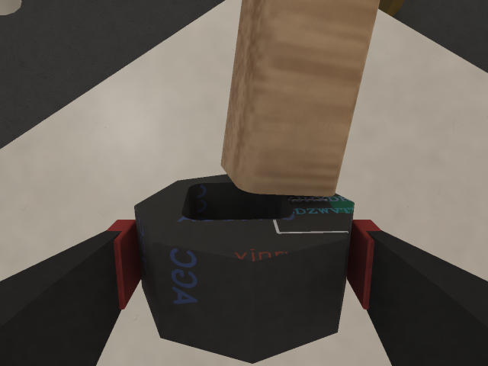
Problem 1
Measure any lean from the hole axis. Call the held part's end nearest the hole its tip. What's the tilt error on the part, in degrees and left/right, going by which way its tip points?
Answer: 8° left
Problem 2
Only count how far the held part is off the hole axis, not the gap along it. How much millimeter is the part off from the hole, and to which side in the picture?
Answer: 12.0 mm to the right
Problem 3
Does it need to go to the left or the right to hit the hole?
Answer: left
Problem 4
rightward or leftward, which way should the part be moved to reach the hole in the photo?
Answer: leftward
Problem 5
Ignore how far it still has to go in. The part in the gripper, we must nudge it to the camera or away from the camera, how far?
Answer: To the camera, 5.4 mm.
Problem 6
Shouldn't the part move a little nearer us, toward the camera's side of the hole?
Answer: Yes
